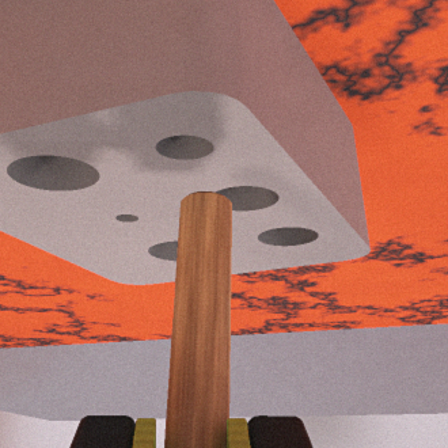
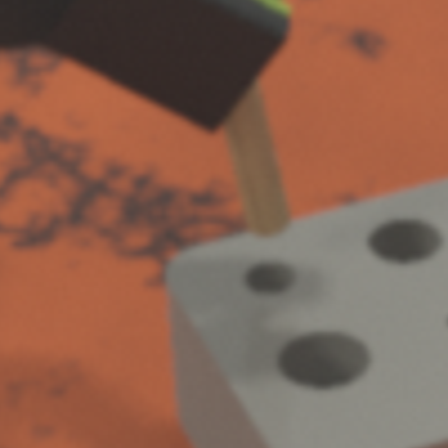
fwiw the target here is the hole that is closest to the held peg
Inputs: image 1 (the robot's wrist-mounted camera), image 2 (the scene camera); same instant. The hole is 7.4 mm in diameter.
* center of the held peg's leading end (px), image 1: [206, 201]
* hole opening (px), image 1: [184, 147]
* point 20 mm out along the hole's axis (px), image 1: [183, 314]
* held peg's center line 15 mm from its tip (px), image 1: [201, 329]
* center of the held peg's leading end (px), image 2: [269, 224]
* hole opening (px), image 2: [270, 277]
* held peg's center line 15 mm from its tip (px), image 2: [249, 138]
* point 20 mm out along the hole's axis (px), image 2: [261, 159]
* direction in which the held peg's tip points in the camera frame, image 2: [0.21, 0.84, 0.51]
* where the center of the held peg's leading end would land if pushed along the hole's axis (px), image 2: [272, 266]
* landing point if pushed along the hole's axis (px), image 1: [205, 148]
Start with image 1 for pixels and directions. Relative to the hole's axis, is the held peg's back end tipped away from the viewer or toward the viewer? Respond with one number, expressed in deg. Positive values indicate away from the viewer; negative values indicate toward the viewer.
-7.2
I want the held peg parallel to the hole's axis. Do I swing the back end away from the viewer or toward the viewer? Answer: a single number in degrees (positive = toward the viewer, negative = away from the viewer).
-7.2
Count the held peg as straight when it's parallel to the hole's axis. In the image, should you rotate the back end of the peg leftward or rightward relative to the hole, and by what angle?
Rightward, 2.8°
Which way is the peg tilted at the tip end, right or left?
Right
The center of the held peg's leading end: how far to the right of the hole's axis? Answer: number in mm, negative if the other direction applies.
2.7
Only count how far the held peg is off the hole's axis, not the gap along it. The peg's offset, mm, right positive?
2.7 mm
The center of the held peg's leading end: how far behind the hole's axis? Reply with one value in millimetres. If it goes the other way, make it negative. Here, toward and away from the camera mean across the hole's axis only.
0.1
